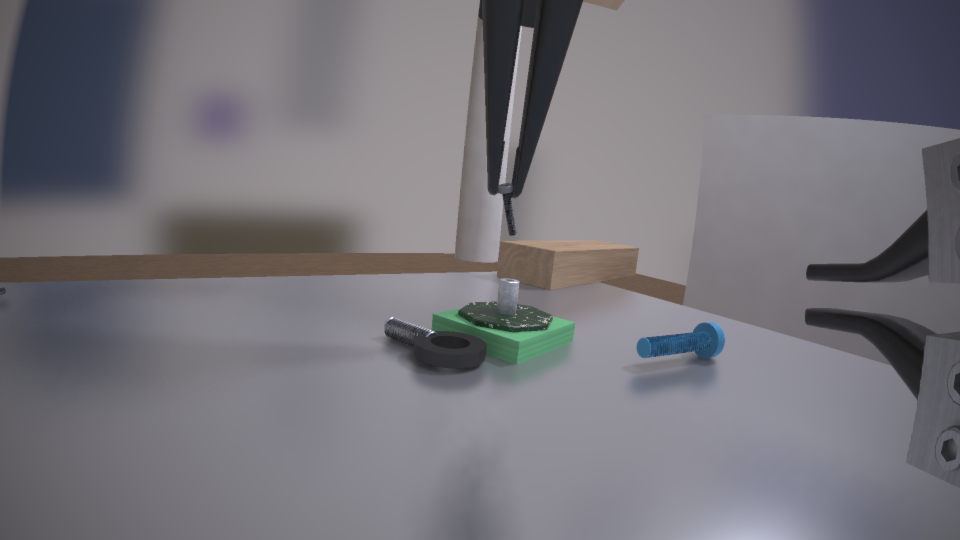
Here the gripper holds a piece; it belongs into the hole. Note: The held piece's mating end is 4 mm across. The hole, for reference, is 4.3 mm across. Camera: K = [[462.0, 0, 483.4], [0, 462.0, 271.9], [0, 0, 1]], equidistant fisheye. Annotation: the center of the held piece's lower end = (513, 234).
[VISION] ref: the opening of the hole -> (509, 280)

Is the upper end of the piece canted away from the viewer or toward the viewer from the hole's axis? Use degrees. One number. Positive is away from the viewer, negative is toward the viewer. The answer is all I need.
-17
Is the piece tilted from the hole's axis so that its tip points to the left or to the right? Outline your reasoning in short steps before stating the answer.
Tip at (513, 234)
20 mm back along its center line: (506, 195)
If it were straight, that would be at (517, 193)
The difference has a component of 10.6 px to the left
At about 2.13 px/mm, that's 10.6 / 2.13 = 5.0 mm
Its upper end leans asin(5.0 / 20) = 14° that way, so its tip points to the right
=> Right
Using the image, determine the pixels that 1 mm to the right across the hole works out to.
2.0
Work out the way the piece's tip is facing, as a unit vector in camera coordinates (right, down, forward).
[0.18, 0.89, 0.42]
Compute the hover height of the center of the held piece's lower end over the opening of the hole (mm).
23.1 mm
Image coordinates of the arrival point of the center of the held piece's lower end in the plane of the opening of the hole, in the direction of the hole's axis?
(508, 281)
